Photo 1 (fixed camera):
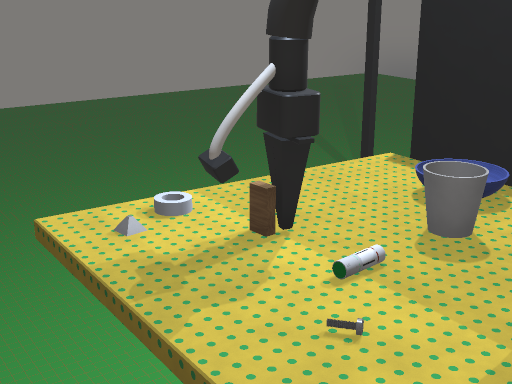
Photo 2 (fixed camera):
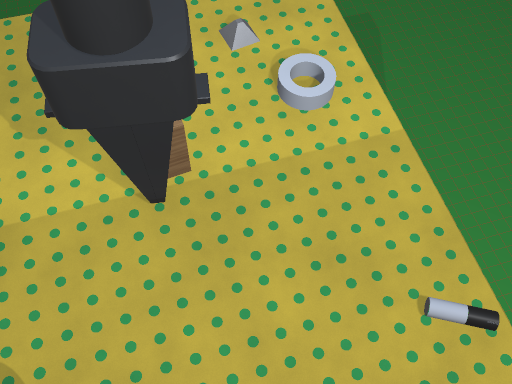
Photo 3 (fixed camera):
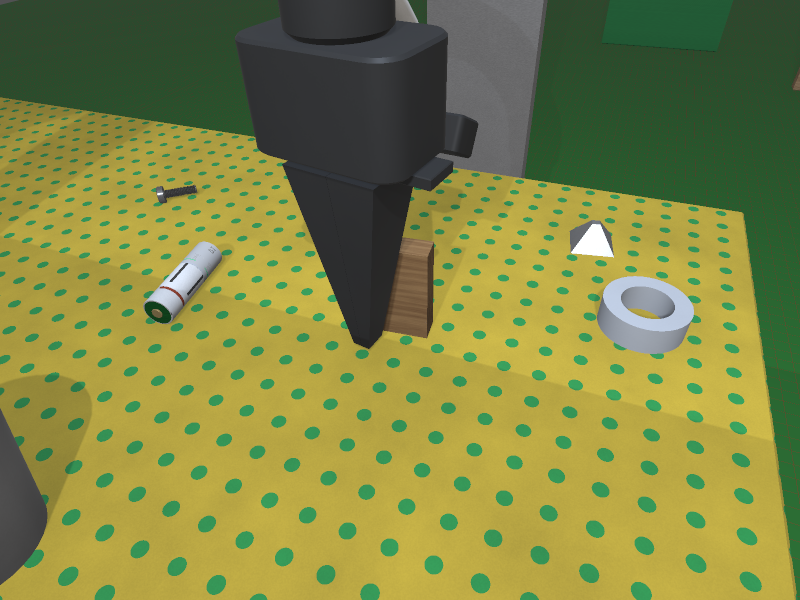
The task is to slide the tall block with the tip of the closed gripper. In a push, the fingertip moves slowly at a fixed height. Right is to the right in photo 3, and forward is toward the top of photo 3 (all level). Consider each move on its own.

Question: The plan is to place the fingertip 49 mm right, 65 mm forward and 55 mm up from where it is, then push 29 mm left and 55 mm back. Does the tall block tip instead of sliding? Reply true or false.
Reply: true

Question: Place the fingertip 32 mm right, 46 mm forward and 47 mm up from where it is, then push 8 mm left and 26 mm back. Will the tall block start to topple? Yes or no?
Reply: Yes

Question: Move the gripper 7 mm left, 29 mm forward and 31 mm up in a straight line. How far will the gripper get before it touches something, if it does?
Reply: About 7 mm

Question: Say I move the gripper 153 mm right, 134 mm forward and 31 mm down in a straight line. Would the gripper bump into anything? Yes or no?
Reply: Yes
